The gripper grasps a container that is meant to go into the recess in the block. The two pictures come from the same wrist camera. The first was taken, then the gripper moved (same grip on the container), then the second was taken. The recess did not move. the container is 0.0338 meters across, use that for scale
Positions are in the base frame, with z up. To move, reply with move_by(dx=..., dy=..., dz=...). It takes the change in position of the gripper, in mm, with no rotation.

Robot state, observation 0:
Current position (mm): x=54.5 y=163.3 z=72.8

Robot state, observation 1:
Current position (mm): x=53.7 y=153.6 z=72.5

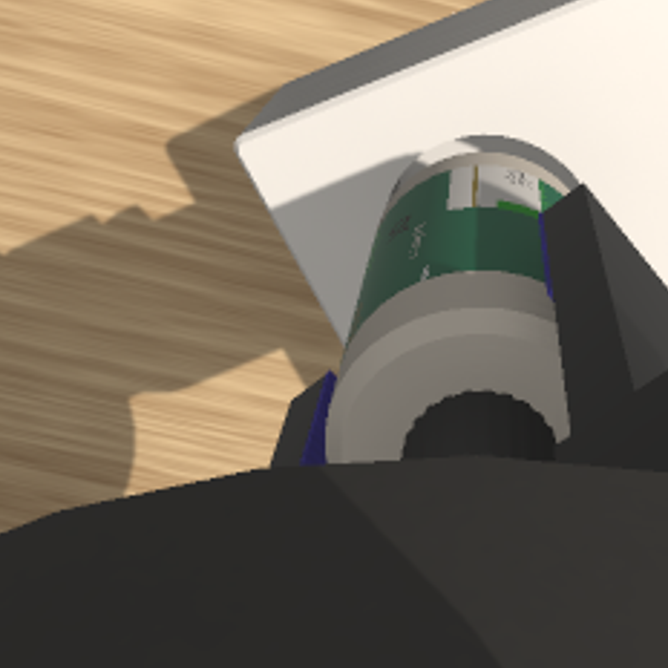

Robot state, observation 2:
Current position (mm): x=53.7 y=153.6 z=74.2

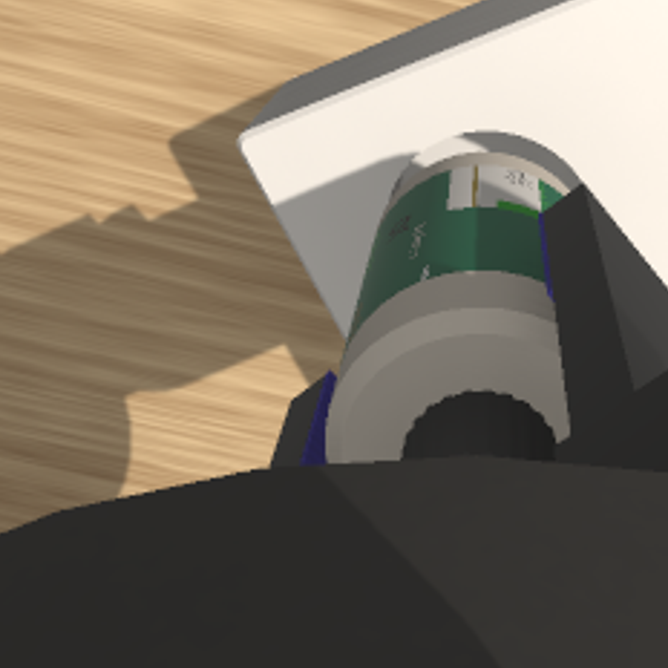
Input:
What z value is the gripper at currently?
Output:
74.2 mm
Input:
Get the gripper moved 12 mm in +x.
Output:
move_by(dx=12.0, dy=0.0, dz=0.0)
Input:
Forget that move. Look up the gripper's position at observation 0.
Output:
x=54.5 y=163.3 z=72.8
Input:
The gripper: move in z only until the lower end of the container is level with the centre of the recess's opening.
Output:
move_by(dx=0.0, dy=0.0, dz=-12.5)
